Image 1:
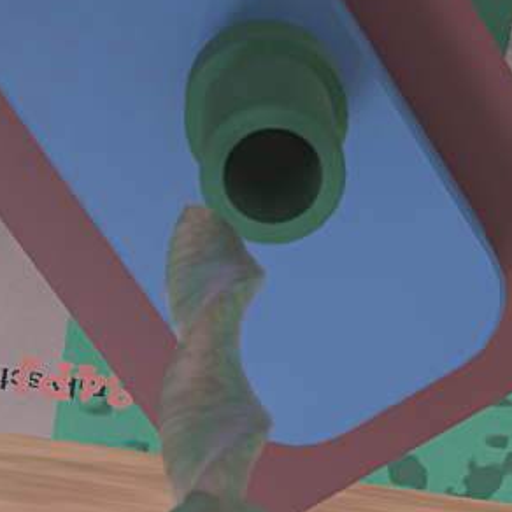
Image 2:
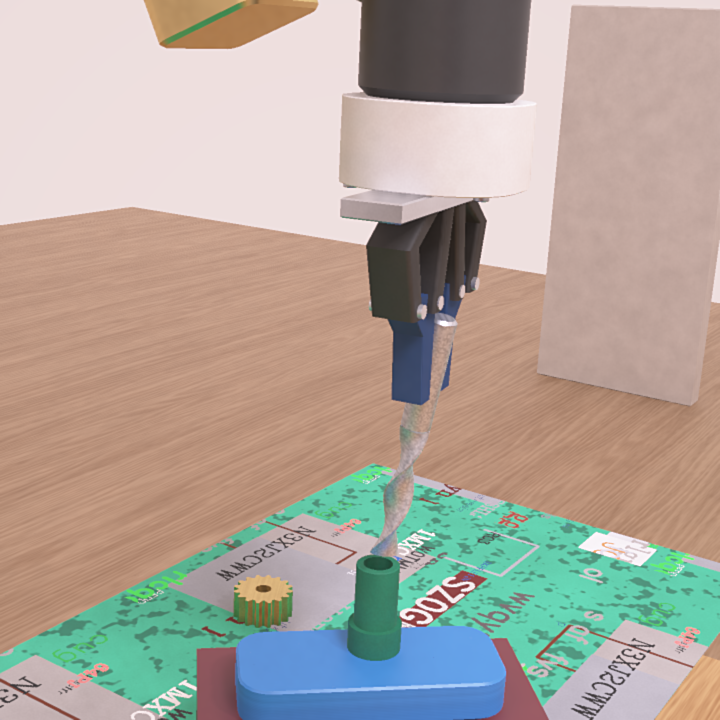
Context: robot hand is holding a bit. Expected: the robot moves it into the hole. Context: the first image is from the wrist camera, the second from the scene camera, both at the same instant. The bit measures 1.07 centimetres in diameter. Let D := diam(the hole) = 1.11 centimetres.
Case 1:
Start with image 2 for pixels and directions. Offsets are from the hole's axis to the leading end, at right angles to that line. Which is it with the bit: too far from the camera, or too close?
Too close to the camera, 7.6 mm.
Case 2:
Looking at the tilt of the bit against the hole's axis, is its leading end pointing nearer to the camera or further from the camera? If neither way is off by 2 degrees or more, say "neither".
Further
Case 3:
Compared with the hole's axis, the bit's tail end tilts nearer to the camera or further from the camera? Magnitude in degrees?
Nearer, 4 degrees
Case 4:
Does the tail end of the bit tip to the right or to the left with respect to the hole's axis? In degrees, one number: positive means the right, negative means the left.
+9
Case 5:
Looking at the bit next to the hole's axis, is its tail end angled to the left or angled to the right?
Right
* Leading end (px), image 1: [215, 239]
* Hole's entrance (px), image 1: [272, 176]
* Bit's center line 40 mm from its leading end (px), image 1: [216, 460]
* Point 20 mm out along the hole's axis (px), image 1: [279, 234]
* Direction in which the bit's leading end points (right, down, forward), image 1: [0.00, -0.56, 0.83]
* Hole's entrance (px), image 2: [378, 563]
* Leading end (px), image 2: [383, 553]
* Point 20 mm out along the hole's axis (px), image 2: [381, 514]
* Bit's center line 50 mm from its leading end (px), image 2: [414, 430]
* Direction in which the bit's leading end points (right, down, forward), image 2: [-0.21, 0.92, 0.35]
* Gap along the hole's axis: 8.1 mm
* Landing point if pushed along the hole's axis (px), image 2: [382, 573]
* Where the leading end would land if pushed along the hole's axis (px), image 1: [215, 215]
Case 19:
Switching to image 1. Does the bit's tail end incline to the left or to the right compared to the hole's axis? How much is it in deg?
Left, 1 degree
